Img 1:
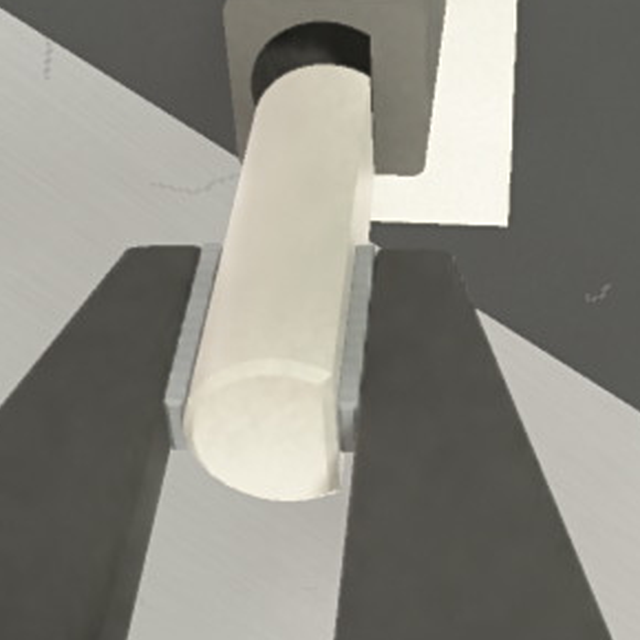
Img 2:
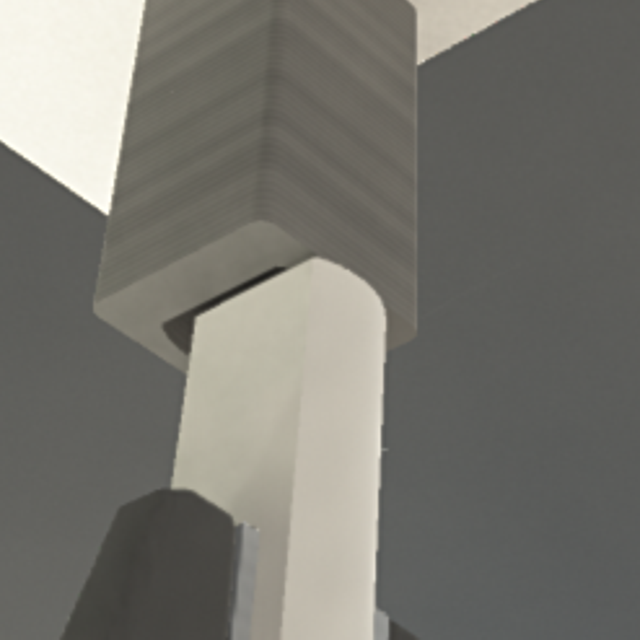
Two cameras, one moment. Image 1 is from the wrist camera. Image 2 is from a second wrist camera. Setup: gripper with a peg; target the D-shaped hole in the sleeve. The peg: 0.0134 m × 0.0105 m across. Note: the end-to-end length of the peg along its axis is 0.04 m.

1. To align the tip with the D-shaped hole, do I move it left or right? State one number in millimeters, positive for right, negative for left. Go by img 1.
-1

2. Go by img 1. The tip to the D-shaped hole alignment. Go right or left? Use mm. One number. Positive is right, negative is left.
-1

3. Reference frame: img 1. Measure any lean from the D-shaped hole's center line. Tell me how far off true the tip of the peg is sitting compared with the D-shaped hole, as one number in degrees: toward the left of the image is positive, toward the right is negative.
2°

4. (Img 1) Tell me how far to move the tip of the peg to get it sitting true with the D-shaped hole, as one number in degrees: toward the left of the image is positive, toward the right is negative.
-2°
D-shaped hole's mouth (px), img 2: (255, 321)
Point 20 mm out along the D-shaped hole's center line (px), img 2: (232, 595)
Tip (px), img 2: (290, 306)

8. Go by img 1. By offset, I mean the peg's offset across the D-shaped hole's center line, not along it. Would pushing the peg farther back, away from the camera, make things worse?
Yes

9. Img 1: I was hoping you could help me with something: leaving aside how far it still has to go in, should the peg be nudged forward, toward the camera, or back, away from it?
forward
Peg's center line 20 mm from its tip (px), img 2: (265, 577)
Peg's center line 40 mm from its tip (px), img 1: (280, 438)
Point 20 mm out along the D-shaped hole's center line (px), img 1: (296, 223)
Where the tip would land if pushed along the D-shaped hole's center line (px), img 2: (291, 303)
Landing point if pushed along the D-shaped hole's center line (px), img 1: (330, 125)
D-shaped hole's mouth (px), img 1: (327, 91)
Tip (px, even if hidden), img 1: (329, 127)
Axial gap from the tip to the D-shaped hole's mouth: 0 mm

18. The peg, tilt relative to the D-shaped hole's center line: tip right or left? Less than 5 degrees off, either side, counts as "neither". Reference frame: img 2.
neither

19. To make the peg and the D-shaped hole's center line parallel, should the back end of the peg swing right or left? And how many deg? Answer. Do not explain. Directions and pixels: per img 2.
Right, 1 degree

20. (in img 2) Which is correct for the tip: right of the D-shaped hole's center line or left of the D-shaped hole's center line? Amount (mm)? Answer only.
Right, 2 mm
